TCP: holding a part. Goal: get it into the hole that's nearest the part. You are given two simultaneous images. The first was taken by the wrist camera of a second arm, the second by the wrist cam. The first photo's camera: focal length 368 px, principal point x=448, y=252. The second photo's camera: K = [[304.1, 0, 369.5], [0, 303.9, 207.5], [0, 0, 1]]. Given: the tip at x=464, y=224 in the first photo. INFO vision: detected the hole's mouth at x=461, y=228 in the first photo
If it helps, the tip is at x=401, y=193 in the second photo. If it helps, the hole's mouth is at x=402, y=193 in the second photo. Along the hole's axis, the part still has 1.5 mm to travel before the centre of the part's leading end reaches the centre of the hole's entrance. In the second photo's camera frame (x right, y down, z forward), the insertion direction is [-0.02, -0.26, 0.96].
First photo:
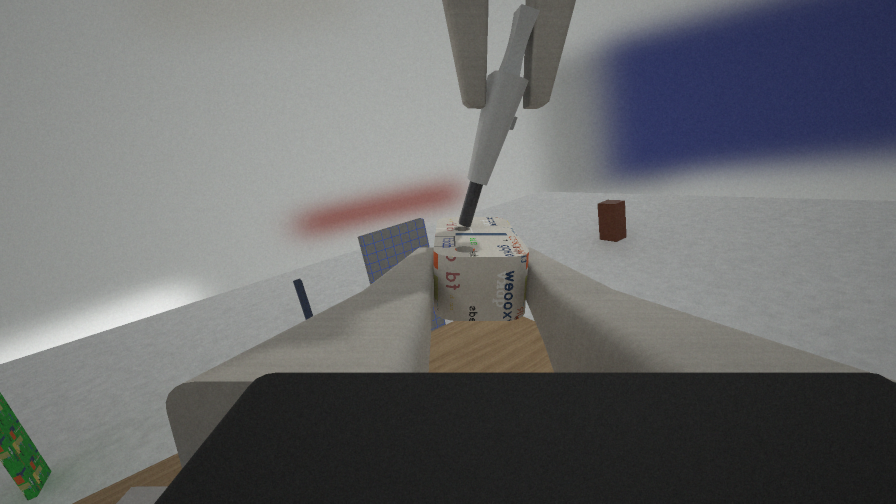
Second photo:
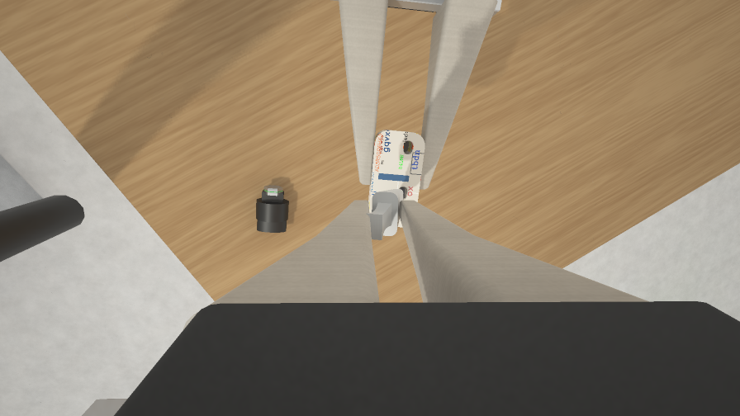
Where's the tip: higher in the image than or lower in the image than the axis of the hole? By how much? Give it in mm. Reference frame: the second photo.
higher, 0.1 mm
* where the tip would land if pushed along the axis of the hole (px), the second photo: x=401, y=193
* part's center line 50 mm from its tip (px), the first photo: x=506, y=78
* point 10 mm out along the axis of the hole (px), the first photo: x=462, y=201

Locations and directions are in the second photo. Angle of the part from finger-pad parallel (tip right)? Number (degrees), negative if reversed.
15
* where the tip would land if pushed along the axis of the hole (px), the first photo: x=464, y=228

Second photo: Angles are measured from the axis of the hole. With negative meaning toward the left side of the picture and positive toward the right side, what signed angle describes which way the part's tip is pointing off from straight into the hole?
+15°

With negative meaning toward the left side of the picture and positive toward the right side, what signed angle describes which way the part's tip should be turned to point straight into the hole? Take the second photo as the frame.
-15°
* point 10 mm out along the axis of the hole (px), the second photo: x=405, y=197

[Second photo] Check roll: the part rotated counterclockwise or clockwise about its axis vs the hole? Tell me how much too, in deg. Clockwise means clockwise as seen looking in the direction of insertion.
counterclockwise, 4°

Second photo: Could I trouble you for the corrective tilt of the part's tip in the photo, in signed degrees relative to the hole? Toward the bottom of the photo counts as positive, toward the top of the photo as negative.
-2°
